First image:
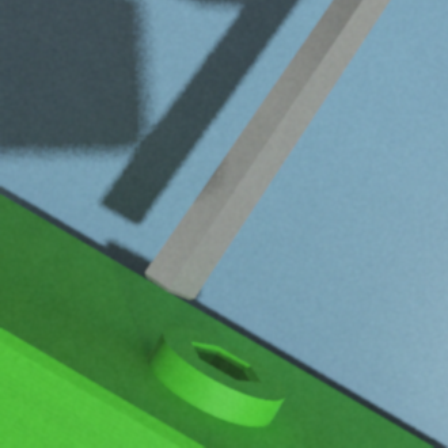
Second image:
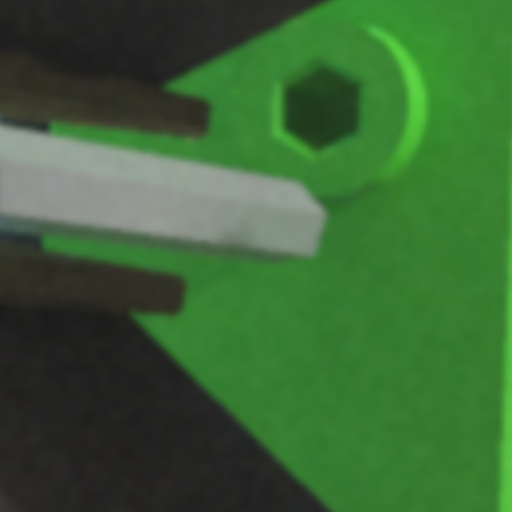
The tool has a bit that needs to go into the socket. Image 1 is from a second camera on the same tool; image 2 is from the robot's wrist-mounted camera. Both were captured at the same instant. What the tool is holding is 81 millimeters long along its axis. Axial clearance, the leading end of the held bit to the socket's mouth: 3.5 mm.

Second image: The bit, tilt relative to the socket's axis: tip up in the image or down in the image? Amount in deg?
0°
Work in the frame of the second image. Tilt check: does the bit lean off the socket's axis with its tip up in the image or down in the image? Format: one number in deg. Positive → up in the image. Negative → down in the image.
0
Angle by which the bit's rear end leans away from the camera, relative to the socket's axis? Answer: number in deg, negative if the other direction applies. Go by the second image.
+1
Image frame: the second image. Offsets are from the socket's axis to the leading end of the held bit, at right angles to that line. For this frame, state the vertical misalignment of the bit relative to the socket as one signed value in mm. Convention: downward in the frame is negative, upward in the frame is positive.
-9 mm
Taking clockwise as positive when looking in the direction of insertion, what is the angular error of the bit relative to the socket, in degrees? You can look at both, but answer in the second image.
15°
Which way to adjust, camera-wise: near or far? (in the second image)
Far.
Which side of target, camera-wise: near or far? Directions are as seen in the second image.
Near.
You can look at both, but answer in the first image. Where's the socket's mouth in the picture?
(226, 362)
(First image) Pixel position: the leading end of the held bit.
(169, 286)
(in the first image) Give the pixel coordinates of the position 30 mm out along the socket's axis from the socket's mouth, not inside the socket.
(374, 120)
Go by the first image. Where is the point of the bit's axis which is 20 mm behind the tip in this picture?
(275, 128)
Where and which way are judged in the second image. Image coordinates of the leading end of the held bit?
(288, 224)
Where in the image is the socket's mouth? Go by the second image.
(318, 107)
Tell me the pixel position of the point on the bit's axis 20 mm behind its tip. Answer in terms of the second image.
(142, 200)
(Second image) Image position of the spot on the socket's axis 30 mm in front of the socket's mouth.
(100, 54)
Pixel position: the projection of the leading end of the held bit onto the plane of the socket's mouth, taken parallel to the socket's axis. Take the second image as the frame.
(310, 227)
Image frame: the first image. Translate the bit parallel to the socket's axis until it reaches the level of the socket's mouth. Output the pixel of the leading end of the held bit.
(148, 316)
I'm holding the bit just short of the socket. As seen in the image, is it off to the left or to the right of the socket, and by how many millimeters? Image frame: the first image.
To the left, 9 mm
